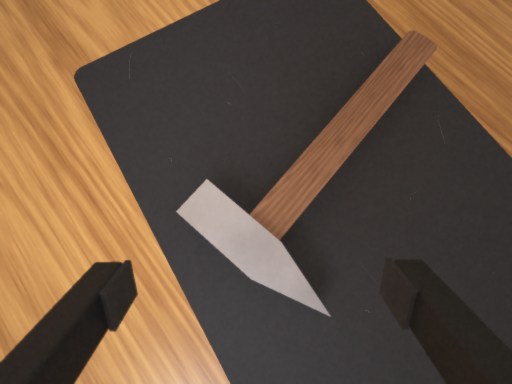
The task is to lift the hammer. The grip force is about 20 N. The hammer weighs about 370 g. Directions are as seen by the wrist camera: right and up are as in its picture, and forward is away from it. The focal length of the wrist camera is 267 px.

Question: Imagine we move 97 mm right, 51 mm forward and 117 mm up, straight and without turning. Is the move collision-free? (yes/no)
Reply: yes
